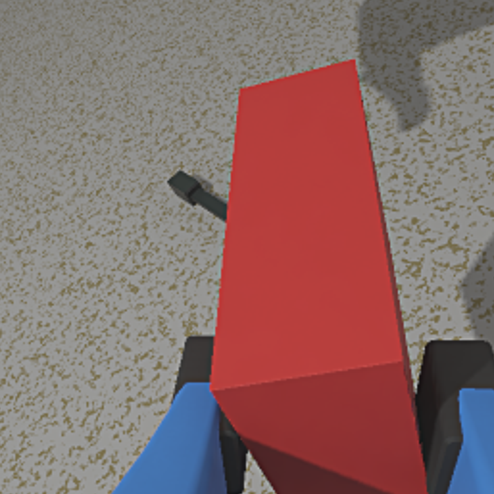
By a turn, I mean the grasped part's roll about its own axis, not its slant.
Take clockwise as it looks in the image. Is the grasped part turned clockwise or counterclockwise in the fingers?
Counterclockwise

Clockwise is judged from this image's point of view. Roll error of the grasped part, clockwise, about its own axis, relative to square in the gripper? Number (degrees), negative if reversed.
-14

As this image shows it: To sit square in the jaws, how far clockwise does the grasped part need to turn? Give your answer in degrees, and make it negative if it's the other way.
+14
